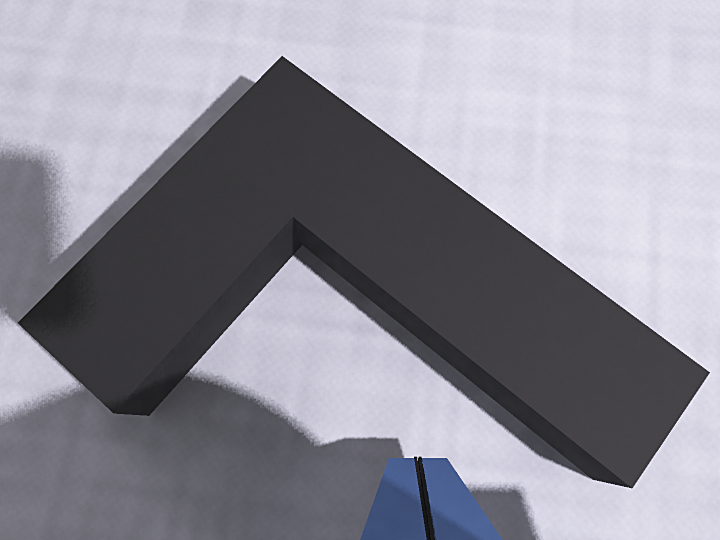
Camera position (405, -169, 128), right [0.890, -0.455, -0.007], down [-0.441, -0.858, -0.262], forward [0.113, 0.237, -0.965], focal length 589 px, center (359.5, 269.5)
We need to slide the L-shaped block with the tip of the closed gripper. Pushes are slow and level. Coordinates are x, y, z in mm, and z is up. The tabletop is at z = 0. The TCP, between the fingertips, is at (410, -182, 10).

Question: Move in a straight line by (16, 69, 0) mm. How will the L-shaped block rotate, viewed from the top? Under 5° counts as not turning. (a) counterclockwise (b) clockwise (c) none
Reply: a

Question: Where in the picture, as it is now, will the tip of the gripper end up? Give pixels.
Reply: (330, 150)
